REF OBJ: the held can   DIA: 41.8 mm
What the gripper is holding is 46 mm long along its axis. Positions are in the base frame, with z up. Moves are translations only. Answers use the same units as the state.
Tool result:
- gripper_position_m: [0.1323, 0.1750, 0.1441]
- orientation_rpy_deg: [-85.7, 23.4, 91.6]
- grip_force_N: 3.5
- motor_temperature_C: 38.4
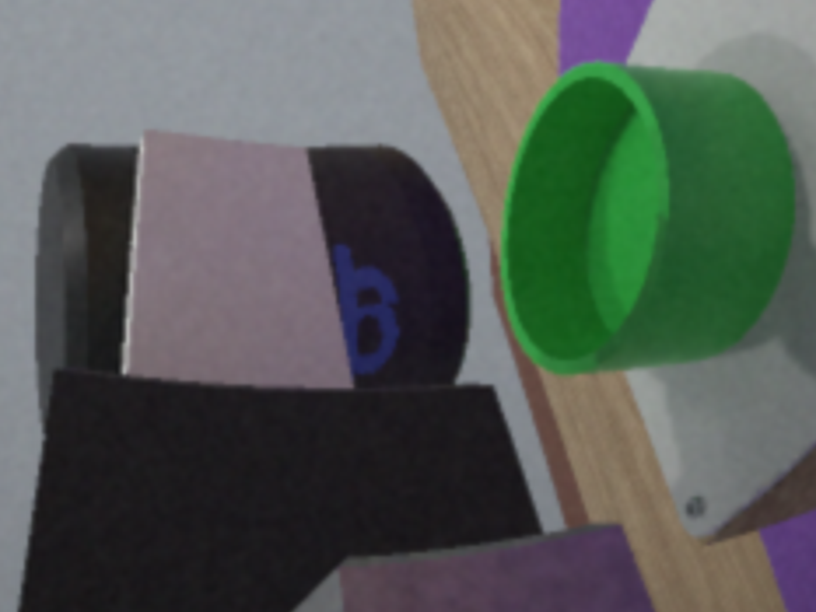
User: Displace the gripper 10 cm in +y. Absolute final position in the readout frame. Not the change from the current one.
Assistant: [0.1323, 0.2750, 0.1441]

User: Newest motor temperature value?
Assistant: 38.4 C
